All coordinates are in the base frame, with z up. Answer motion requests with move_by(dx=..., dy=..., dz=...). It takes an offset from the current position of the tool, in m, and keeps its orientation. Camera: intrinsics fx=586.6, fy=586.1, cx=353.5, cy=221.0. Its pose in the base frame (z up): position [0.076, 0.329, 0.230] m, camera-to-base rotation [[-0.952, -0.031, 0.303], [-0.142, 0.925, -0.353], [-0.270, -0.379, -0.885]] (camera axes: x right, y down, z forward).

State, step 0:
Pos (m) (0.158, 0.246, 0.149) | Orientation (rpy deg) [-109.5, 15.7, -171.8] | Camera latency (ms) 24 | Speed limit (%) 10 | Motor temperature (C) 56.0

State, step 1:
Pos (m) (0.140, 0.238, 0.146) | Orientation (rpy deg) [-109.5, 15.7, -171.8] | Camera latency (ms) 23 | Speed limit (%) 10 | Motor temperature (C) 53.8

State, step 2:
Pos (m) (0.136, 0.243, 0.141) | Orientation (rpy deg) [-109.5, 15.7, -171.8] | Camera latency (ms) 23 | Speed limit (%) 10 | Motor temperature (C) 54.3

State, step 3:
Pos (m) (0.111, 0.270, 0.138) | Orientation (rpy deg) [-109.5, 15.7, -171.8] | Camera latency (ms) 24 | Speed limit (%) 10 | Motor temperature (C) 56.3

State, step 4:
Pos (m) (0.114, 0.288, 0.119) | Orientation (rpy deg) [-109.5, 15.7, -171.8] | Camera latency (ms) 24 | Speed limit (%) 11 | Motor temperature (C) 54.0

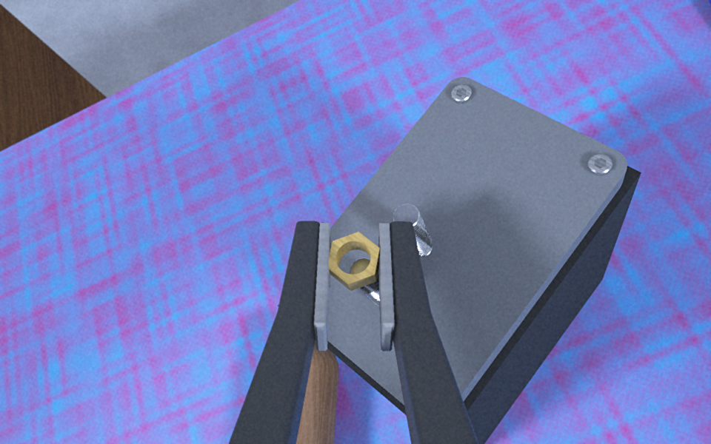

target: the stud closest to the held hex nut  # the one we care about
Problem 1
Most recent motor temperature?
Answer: 54.0 C
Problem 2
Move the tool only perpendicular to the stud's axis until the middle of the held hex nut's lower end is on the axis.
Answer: move_by(dx=0.000, dy=0.000, dz=0.000)
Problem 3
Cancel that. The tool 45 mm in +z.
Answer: move_by(dx=0.000, dy=0.000, dz=0.045)
